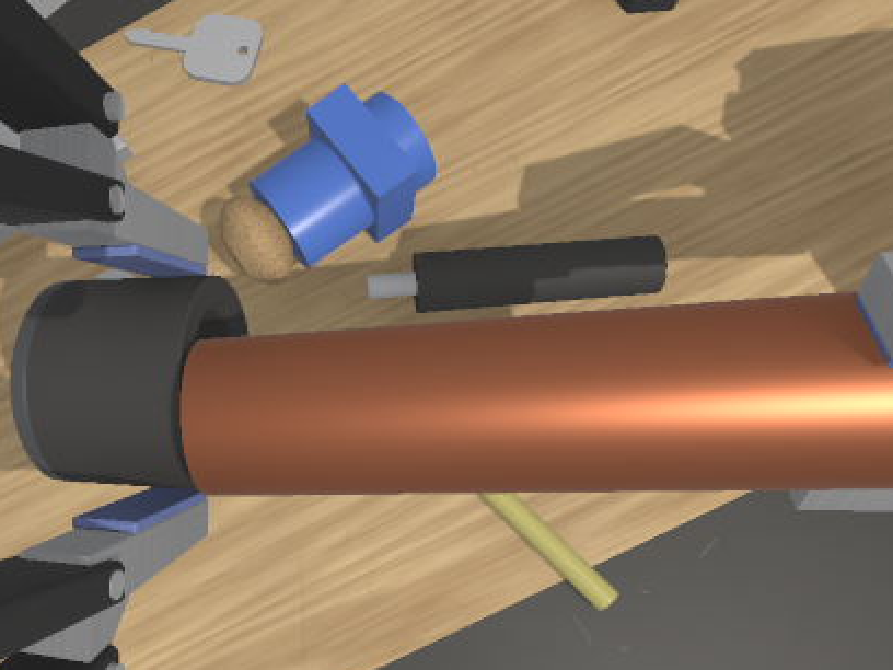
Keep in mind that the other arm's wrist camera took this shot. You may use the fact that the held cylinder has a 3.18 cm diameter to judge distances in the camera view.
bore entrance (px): (220, 382)
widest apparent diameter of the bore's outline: 145 px
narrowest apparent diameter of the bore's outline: 49 px
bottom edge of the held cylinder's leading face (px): (211, 495)
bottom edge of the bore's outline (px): (219, 455)
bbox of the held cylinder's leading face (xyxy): [180, 339, 230, 495]
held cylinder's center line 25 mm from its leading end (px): (329, 411)
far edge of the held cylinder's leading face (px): (230, 416)
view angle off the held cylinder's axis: 72 degrees
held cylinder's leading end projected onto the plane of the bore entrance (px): (195, 416)
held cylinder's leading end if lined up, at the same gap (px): (231, 382)

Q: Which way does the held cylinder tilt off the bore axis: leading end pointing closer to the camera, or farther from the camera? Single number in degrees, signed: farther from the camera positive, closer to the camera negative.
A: -2

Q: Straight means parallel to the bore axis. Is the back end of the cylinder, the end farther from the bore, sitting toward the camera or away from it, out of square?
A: Away from it

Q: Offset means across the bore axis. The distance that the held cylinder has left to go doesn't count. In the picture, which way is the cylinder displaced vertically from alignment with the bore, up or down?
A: Down

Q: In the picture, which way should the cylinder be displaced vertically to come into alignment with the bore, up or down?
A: Up

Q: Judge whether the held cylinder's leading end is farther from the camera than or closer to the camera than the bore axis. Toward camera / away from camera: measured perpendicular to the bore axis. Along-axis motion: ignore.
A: closer

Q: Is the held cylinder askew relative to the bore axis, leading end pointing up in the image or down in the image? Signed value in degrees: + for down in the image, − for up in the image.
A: +4

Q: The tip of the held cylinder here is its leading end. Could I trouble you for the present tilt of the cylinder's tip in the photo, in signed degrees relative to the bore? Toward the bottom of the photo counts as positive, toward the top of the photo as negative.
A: +4°
